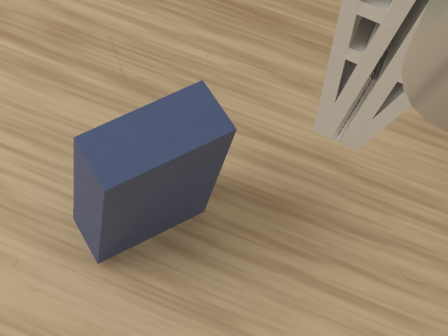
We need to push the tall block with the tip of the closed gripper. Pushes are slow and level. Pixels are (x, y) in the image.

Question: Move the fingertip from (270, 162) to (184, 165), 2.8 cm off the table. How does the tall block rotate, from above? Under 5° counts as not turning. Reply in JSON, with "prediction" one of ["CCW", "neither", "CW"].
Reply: {"prediction": "CCW"}
